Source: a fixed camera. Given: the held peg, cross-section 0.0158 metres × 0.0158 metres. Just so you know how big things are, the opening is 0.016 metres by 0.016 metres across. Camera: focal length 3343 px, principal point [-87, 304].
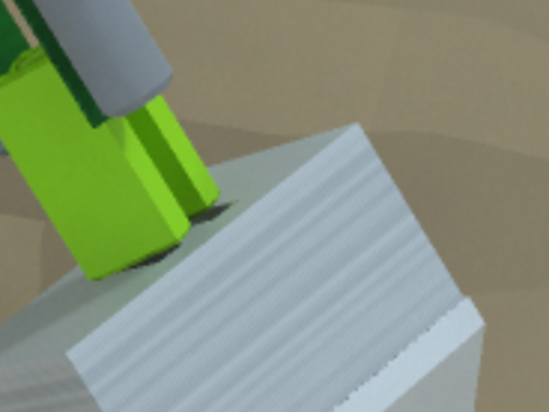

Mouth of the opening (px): [168, 239]
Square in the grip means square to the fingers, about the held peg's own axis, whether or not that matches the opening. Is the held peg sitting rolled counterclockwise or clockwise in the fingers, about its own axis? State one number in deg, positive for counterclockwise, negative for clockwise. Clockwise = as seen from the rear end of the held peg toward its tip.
26
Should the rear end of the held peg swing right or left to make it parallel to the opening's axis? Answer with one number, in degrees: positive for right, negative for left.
0
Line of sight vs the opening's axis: 79°
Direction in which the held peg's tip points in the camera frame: [0.53, 0.83, 0.16]
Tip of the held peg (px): [157, 240]
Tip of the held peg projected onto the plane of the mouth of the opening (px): [160, 245]
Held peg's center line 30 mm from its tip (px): [43, 57]
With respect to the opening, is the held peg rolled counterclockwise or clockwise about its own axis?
Counterclockwise
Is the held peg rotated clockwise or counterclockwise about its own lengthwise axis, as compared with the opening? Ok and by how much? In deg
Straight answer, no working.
Counterclockwise, 26°
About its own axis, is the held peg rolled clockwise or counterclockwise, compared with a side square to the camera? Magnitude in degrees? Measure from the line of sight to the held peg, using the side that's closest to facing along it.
Clockwise, 33°
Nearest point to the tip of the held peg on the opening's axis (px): [165, 234]
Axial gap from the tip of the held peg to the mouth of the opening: 0.7 mm
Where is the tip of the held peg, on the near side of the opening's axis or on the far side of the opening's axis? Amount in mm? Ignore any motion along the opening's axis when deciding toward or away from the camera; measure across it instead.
Hard to tell from this view: somewhere between 4.0 mm to the near side and 6.0 mm to the far side. A closer look or another angle would help.
